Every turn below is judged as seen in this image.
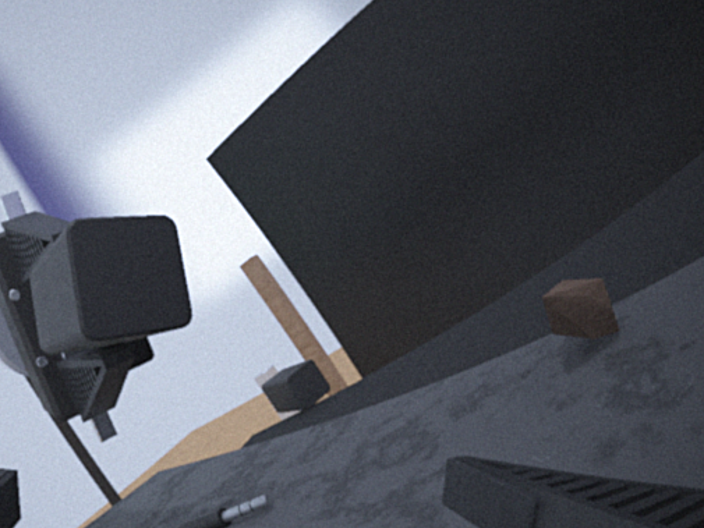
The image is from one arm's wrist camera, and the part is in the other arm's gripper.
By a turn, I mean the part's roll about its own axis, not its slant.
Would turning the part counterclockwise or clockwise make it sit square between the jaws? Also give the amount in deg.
14° counterclockwise
